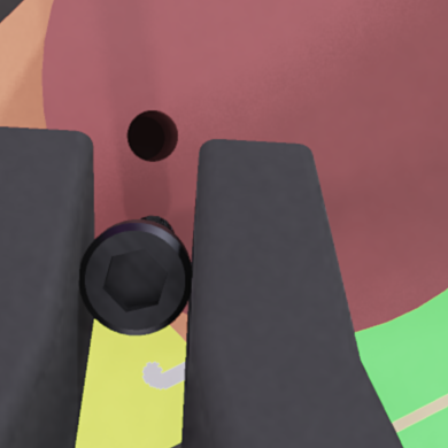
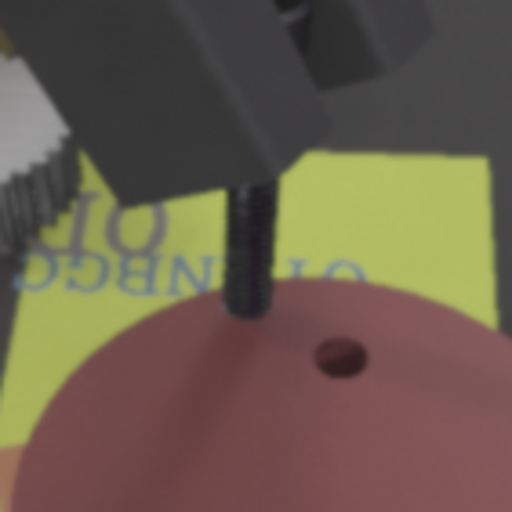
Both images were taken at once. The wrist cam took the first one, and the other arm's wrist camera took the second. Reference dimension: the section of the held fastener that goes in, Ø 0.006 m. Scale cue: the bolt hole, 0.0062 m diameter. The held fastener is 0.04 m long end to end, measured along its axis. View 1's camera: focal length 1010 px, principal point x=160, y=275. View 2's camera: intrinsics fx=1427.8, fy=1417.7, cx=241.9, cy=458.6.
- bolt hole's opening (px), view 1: x=152, y=136
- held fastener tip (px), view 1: x=151, y=239
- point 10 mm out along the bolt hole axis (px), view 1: x=157, y=134
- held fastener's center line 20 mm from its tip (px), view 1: x=145, y=256
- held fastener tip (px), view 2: x=246, y=304
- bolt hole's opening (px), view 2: x=341, y=357
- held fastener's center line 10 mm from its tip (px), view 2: x=250, y=238
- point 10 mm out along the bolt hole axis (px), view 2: x=345, y=298
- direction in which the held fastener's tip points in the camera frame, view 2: [-0.04, 0.64, 0.77]
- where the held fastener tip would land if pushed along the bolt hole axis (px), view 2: x=247, y=315
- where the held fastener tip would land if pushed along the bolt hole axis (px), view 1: x=150, y=238
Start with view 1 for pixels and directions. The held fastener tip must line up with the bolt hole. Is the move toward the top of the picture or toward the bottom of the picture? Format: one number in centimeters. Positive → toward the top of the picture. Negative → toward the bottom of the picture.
1.24
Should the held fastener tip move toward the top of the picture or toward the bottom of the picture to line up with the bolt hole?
up
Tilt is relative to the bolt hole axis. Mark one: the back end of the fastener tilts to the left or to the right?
left
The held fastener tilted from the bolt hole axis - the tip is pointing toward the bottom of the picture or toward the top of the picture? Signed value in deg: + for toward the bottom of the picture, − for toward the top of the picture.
0
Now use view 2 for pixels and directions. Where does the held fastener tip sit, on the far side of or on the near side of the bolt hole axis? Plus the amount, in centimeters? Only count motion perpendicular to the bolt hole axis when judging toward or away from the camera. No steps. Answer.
0.61 cm to the far side
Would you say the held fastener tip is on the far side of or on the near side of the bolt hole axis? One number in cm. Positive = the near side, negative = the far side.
-0.61
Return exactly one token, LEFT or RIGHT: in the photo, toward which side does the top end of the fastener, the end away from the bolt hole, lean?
RIGHT
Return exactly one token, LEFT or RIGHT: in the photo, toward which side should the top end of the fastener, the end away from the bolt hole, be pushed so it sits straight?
LEFT
